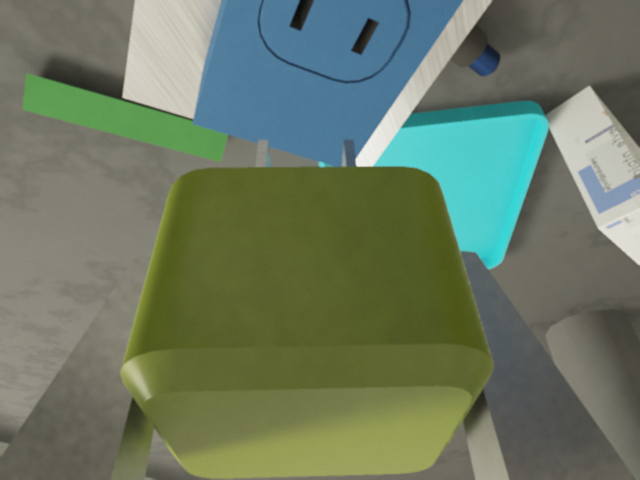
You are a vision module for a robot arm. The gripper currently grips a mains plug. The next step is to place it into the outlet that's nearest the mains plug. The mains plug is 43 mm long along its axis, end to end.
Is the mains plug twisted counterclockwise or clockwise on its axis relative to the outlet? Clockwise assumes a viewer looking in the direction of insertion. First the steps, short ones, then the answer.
Across its tip, its midline runs from [260, 155] to [352, 154]
Matched to the outlet, that would run from [262, 140] to [347, 168]
So it's rolled about 23° counterclockwise
Answer: counterclockwise
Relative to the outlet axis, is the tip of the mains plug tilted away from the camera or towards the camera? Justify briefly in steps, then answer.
If it were straight, the mains plug would be seen about 43° from end-on
It's seen about 38° from end-on
Its tail end leans 43 - 38 = 5° towards the camera, so its tip points away from the camera
Answer: away
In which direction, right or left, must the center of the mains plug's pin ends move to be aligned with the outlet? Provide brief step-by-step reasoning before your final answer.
Tip at [306, 155], outlet at [334, 24]
Gap along the axis ≈ 29.6 mm
Pushed straight in, it lands at [303, 47]
Its miss has a component of 31.8 px left
Scale that way ≈ 5.33 px/mm
Offset = 31.8 / 5.33 = 6.0 mm
Answer: right
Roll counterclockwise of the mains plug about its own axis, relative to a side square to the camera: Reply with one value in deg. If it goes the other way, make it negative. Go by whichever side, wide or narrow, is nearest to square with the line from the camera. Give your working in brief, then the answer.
Across its tip, its midline runs from [260, 155] to [352, 154]
Square to the camera, that would run from [260, 155] to [352, 154]
So it's rolled about 0°
Answer: 0
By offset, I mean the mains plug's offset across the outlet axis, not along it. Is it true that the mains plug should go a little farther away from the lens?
No
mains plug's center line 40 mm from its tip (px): [309, 411]
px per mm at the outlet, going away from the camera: 5.2
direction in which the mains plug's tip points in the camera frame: [-0.03, -0.75, 0.66]
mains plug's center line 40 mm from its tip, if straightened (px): [312, 423]
